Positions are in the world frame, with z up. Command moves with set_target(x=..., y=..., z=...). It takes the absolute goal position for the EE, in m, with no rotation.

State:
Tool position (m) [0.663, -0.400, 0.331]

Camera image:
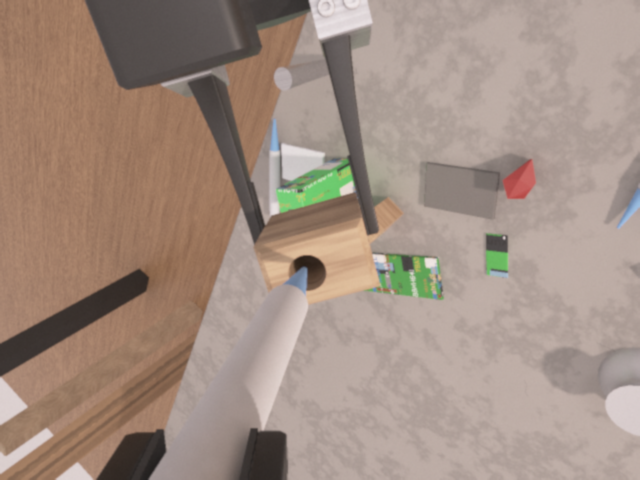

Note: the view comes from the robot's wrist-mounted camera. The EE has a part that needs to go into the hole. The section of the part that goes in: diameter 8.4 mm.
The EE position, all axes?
[0.663, -0.400, 0.331]
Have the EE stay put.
set_target(x=0.663, y=-0.400, z=0.331)
